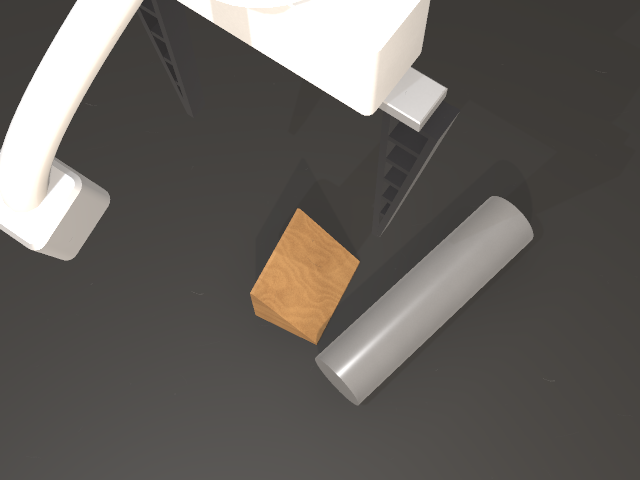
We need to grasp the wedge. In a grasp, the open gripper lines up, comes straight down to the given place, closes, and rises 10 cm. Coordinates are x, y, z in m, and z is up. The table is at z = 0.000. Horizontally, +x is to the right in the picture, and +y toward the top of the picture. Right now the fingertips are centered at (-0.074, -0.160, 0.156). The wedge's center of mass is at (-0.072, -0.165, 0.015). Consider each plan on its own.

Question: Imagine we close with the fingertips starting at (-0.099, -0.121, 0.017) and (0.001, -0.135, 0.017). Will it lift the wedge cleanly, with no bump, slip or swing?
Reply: No.

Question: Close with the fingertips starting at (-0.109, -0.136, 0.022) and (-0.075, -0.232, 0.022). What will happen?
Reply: It slips out as the fingers close.
